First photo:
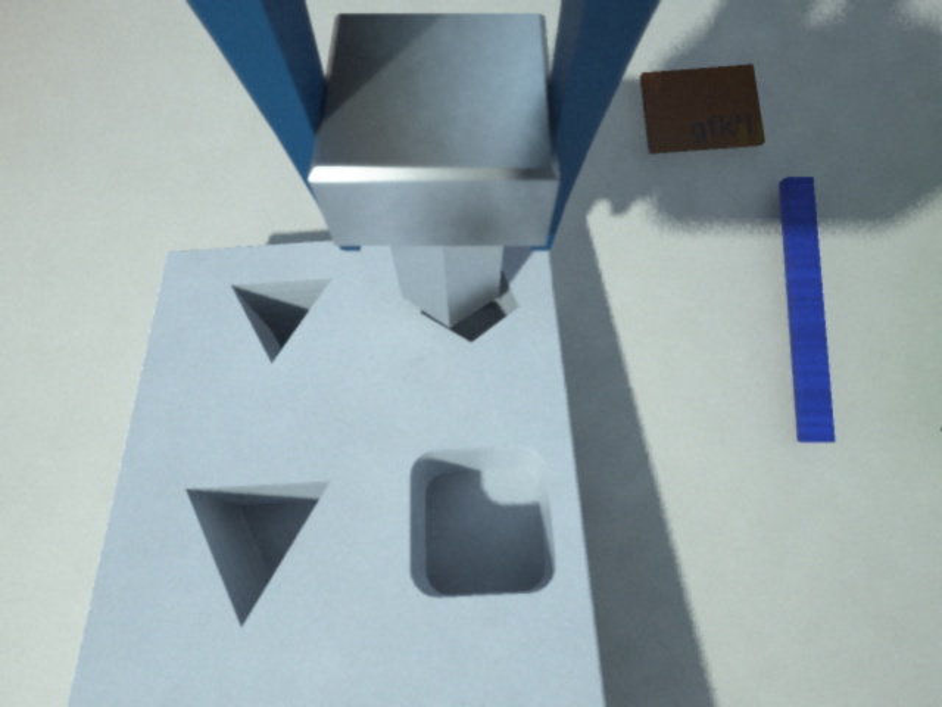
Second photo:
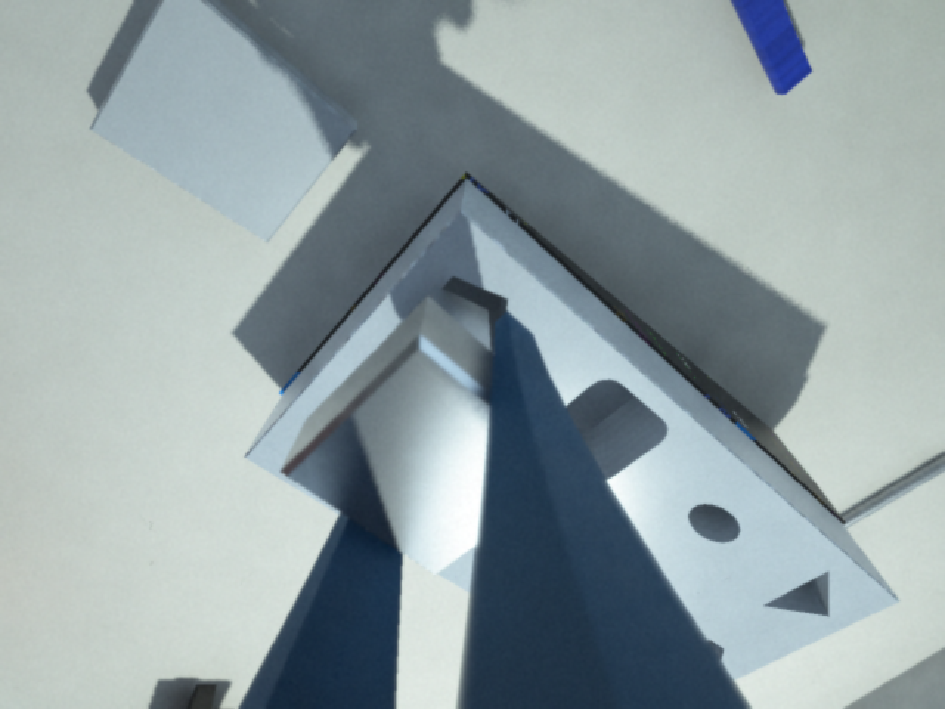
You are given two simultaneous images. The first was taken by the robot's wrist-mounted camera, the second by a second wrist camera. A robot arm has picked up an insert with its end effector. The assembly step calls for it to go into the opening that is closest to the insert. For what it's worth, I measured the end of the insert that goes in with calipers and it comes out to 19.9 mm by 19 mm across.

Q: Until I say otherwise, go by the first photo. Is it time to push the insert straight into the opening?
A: Not yet. Tilt the insert's back end 3° left, pivoting on its tip. Twist it 3° counterclockwise, as seen from its back end. Move the insert 4 mm right and 3 mm to the near side. Then push it straight in.

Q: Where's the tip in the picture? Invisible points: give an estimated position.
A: (450, 283)

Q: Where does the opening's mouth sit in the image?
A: (469, 295)

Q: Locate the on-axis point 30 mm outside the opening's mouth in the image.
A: (459, 201)

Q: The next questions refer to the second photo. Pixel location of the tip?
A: (445, 330)

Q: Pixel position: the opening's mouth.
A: (464, 321)

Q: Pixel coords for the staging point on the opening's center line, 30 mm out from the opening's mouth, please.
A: (457, 399)

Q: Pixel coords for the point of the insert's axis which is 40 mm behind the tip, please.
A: (432, 441)

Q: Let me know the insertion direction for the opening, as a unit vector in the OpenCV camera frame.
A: [0.03, -0.49, 0.87]

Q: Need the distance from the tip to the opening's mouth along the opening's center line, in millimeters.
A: 2 mm

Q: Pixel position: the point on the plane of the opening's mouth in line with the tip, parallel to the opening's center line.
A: (445, 327)

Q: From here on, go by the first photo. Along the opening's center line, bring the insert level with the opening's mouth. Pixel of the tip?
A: (451, 287)

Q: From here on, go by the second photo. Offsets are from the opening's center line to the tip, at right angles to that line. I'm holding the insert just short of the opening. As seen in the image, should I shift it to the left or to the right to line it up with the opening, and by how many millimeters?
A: To the right, 4 mm

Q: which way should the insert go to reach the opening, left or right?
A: right
